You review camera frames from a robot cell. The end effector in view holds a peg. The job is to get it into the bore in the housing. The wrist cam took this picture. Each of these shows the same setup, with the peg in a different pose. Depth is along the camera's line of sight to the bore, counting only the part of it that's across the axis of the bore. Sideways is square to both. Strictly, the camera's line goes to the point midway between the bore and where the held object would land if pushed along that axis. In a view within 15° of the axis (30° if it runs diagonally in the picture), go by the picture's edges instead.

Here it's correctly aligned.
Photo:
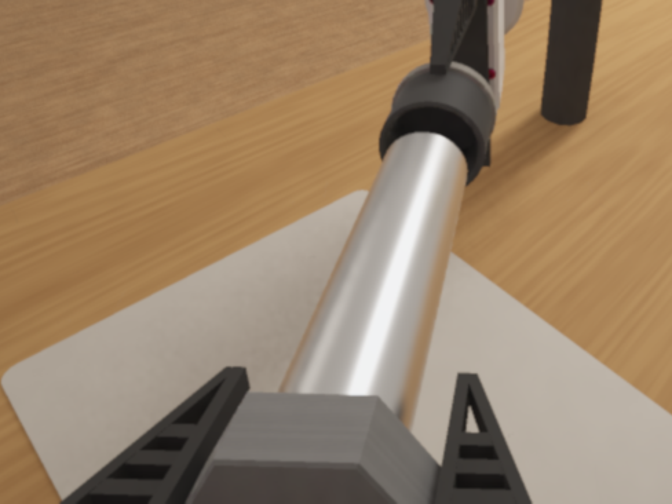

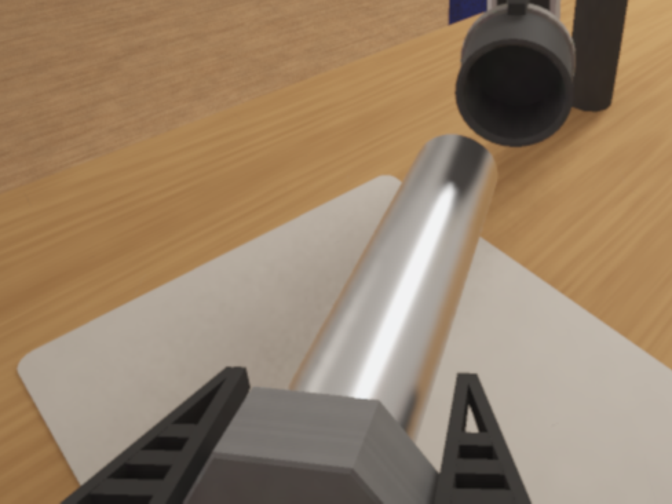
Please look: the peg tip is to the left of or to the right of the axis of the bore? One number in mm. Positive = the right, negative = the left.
-11.9
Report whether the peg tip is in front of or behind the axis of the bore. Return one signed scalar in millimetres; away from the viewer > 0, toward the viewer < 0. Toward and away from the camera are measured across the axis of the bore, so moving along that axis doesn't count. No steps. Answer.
26.4
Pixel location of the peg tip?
(456, 171)
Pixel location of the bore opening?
(514, 95)

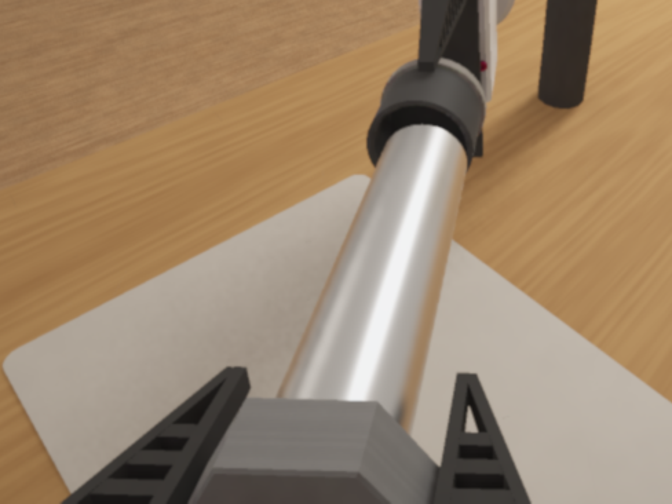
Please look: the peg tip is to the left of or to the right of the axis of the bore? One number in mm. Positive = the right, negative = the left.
2.6
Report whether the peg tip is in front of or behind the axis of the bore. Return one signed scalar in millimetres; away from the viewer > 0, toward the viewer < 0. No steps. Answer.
-3.6
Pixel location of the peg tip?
(424, 161)
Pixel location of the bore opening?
(419, 148)

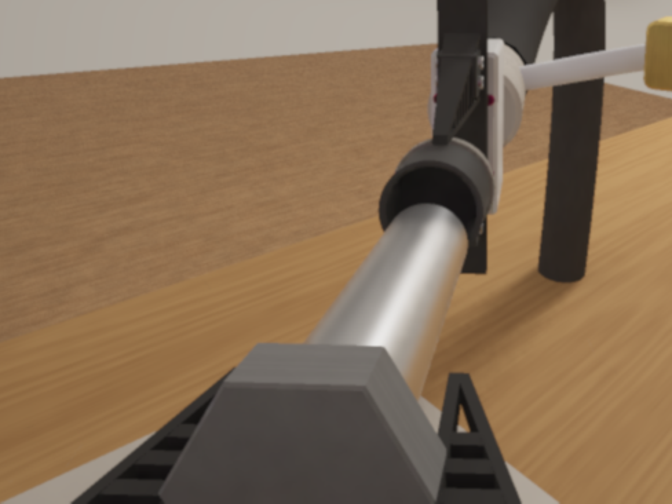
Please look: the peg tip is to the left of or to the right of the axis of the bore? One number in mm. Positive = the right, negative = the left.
3.4
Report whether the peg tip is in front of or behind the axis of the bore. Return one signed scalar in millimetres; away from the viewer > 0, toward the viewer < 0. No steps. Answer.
5.7
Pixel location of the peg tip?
(426, 243)
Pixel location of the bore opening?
(430, 211)

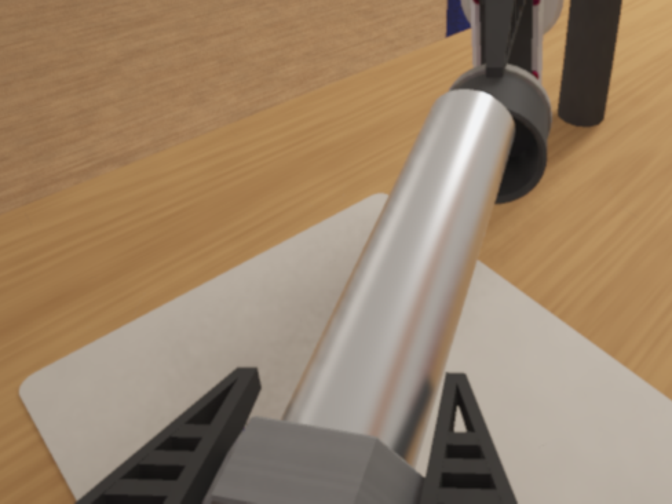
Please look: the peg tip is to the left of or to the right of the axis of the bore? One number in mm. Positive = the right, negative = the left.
-7.0
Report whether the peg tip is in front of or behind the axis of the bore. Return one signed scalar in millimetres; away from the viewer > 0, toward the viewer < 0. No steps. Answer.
-11.3
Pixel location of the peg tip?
(471, 125)
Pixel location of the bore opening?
(490, 157)

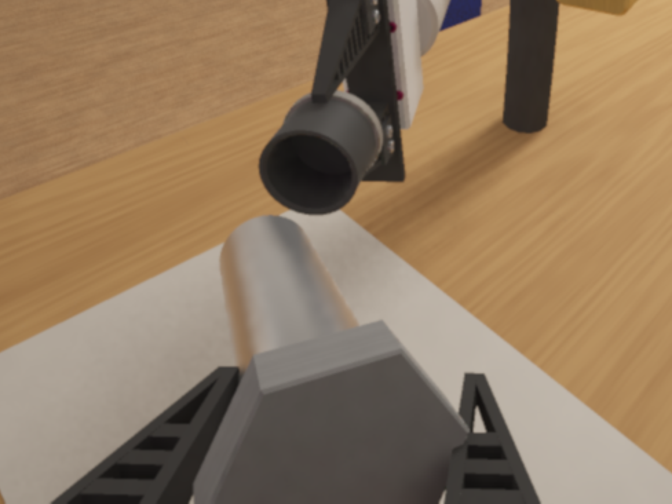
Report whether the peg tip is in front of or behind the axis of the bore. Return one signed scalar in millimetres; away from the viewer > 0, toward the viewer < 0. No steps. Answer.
5.3
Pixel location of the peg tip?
(266, 257)
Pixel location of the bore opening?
(308, 174)
